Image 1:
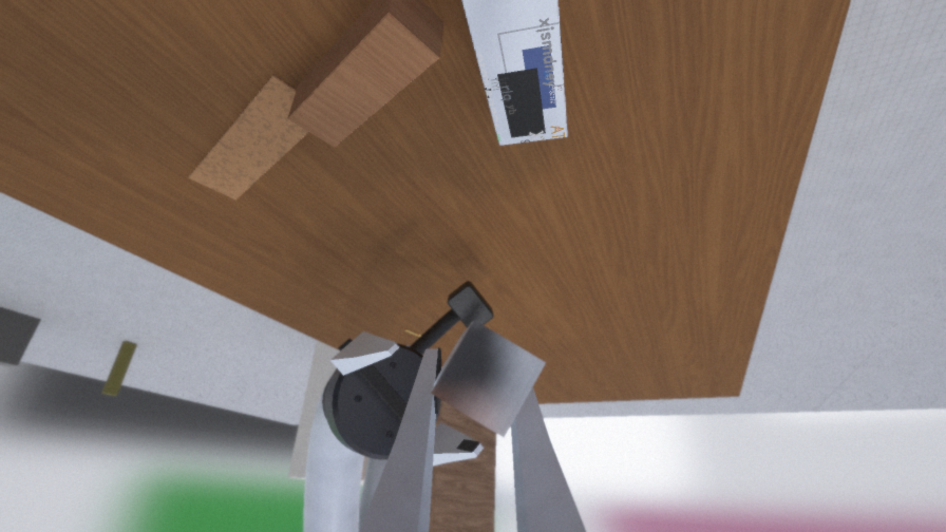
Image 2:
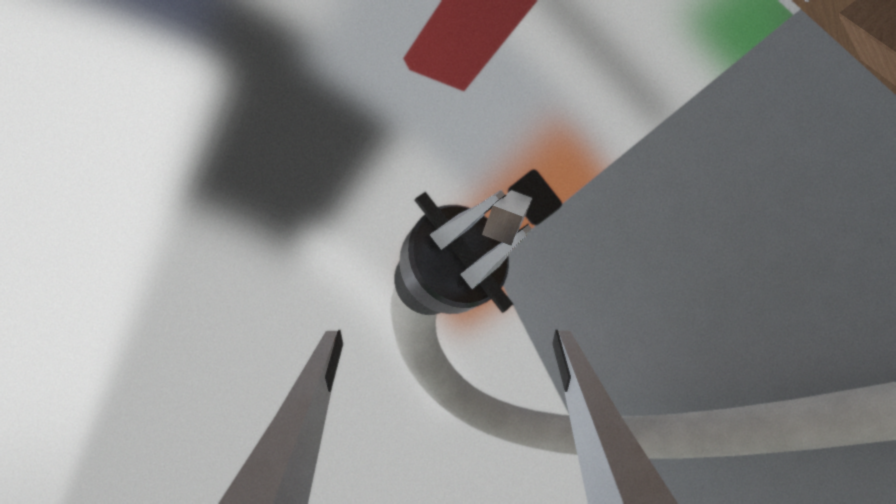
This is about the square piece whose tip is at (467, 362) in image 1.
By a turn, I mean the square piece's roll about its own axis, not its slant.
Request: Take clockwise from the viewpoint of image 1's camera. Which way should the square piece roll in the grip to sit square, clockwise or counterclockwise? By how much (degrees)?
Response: Counterclockwise, 31°
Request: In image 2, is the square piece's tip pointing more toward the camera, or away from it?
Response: Toward
